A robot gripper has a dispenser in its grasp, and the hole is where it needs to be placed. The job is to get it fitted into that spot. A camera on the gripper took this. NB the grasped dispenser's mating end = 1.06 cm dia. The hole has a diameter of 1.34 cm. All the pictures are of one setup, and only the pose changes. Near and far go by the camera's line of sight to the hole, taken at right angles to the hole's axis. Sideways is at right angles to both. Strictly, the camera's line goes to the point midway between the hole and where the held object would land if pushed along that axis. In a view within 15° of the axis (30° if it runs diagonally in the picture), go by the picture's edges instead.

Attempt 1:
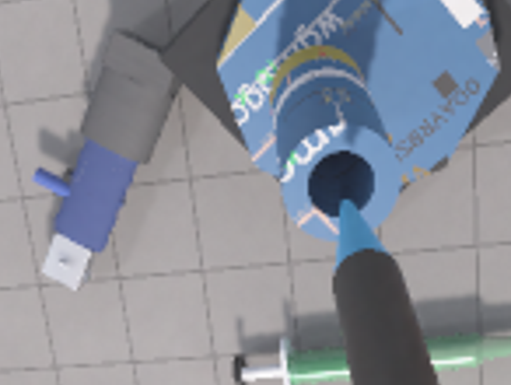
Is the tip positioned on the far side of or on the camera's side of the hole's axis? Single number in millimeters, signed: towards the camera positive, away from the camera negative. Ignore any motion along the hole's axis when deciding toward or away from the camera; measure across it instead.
0.0
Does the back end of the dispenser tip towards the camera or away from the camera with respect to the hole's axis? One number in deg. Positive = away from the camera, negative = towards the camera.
0

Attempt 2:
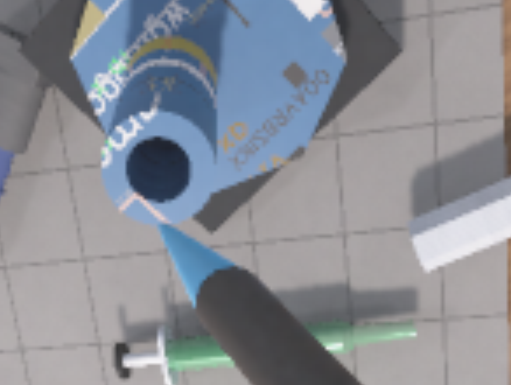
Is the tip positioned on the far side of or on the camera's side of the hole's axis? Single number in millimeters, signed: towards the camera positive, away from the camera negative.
-2.1
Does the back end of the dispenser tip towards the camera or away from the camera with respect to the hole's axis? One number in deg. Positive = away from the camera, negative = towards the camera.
-5

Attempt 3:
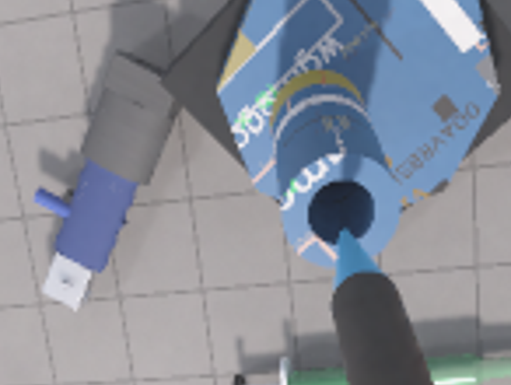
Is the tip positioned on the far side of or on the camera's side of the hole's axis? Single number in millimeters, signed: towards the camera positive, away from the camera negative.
-1.3
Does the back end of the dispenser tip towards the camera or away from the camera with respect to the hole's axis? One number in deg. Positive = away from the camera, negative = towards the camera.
-3

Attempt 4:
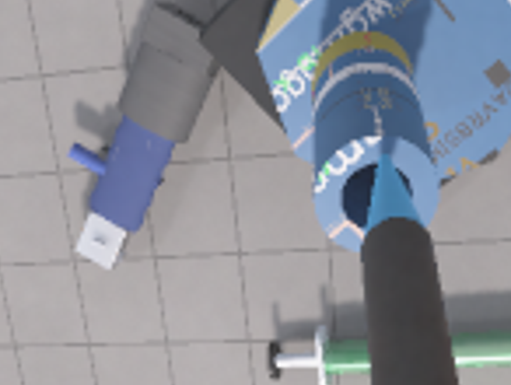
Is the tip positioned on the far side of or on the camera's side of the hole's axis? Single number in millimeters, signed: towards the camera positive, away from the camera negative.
7.1
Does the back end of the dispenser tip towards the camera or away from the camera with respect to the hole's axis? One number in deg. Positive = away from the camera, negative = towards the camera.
1

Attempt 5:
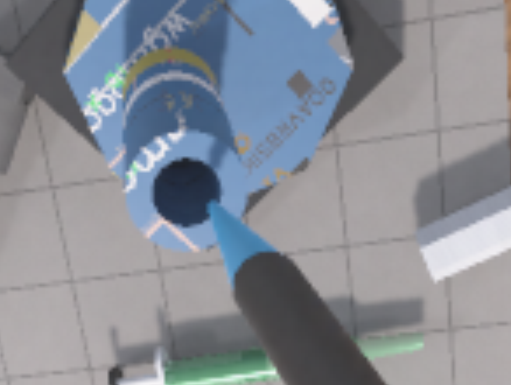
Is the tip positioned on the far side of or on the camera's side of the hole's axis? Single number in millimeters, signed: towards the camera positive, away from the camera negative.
-1.1
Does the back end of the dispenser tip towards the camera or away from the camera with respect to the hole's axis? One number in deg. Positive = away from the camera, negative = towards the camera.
2

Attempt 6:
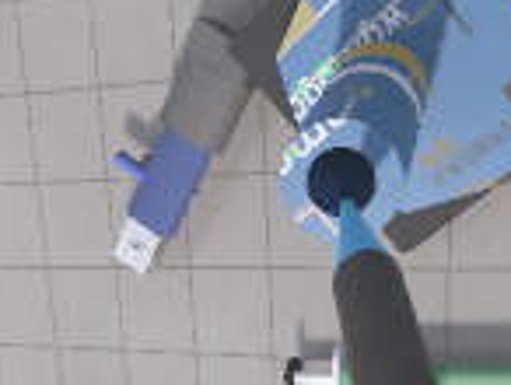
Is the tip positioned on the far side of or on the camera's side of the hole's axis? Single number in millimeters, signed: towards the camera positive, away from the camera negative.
-3.1

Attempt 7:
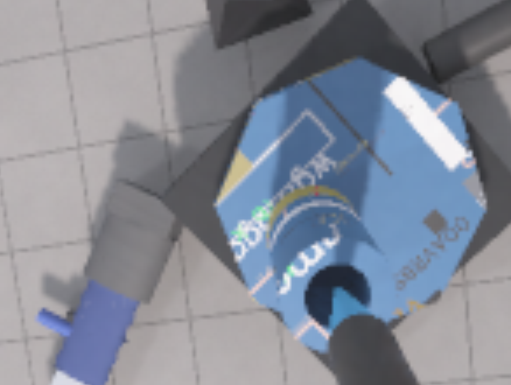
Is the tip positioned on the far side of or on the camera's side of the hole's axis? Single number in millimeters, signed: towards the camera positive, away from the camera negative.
1.2
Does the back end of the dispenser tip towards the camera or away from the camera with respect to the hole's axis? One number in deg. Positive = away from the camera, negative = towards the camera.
0
